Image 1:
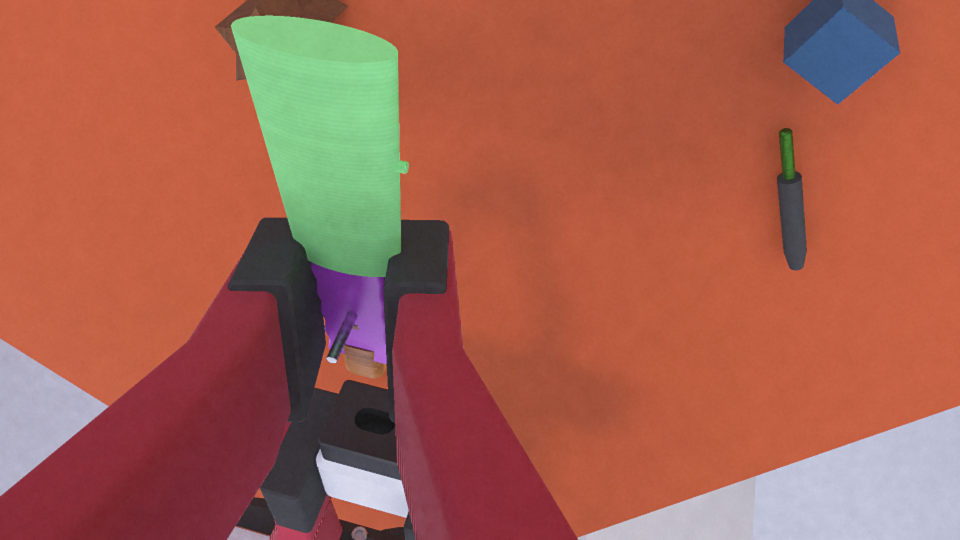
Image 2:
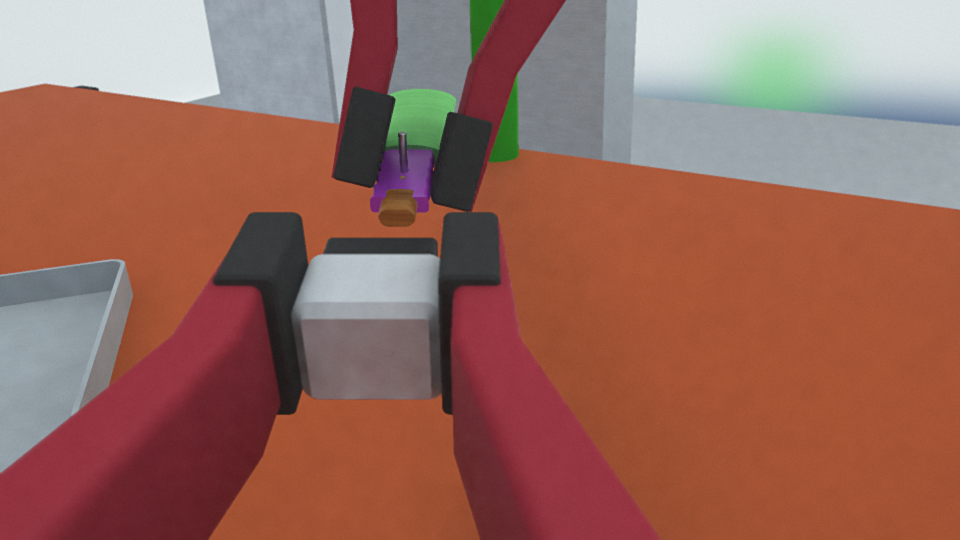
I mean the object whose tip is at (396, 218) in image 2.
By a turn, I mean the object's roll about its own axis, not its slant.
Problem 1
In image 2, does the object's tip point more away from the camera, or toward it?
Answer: toward
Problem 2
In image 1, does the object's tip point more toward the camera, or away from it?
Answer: away
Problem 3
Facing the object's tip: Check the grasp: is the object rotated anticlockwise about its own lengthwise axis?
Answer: yes
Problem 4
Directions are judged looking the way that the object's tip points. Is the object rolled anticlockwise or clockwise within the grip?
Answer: clockwise
